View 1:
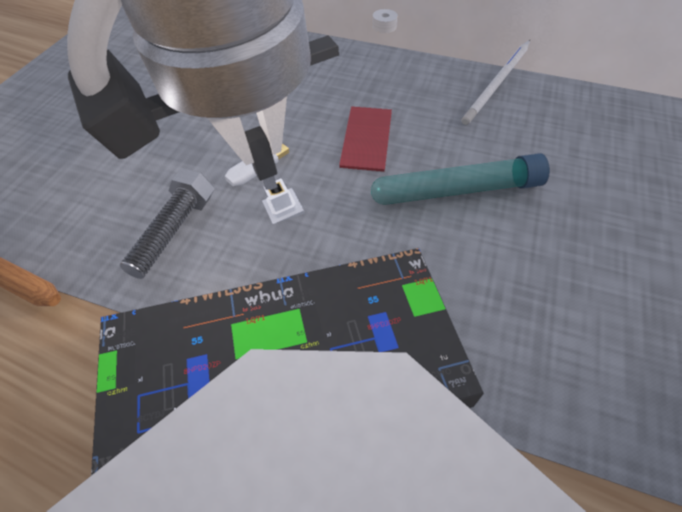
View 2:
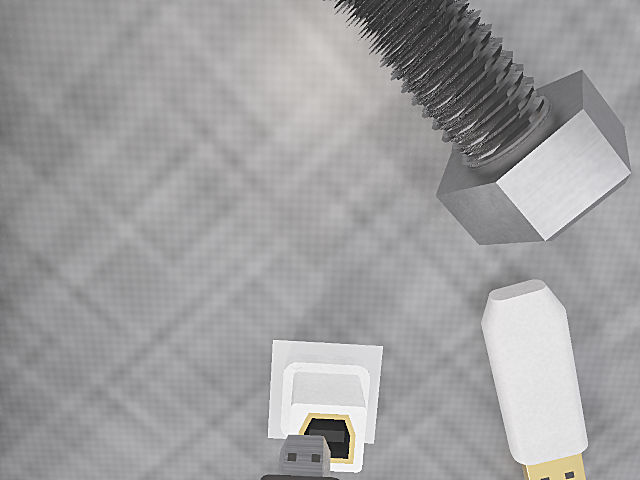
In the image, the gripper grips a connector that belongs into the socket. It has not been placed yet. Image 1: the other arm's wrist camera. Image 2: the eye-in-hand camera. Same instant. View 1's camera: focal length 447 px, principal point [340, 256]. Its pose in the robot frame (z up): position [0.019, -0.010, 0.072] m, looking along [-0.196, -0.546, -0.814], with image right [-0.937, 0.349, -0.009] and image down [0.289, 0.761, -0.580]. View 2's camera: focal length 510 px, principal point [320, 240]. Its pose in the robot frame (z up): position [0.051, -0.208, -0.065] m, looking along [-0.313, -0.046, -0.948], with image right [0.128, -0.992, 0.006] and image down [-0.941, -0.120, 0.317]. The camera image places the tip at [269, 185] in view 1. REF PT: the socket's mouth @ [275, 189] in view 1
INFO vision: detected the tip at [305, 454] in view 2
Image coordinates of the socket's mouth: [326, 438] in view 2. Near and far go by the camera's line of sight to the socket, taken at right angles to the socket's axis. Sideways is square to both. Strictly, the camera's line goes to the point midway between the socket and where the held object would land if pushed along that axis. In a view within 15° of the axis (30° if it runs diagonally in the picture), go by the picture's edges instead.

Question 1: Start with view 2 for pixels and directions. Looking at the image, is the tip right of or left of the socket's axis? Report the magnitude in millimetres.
Left, 3.6 mm

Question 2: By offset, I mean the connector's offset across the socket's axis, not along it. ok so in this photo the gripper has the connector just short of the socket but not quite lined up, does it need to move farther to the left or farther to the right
farther to the right

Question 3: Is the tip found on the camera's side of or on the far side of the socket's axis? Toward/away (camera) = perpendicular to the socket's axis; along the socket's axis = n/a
Camera's side

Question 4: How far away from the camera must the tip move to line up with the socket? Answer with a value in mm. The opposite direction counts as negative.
3.1

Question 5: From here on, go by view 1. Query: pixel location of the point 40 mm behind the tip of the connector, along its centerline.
[255, 137]

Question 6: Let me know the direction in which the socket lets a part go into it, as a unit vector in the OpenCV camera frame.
[0.14, 0.53, 0.84]

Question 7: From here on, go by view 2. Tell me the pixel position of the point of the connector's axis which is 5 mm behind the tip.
[303, 475]

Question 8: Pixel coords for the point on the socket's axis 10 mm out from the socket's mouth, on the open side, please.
[328, 473]

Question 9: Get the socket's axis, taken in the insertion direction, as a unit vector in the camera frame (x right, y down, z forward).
[-0.02, -0.18, 0.98]

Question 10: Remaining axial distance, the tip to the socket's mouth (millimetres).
9.4 mm

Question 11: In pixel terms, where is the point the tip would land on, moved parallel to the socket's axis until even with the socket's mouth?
[306, 422]

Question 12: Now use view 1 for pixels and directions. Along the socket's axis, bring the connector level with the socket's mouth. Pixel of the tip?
[273, 194]

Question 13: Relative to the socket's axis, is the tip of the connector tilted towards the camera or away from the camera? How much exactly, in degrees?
Away, 2°

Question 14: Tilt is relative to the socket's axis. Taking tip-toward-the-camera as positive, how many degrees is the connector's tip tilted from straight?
-2 degrees

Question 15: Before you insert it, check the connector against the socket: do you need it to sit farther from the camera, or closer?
Farther
